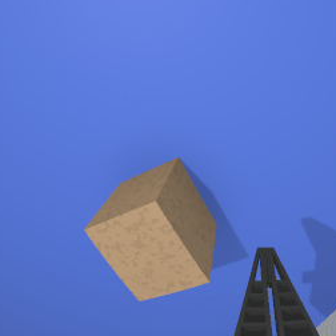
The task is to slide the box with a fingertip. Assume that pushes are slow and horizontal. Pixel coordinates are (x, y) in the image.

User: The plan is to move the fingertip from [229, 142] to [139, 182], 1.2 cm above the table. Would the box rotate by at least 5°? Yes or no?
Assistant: Yes
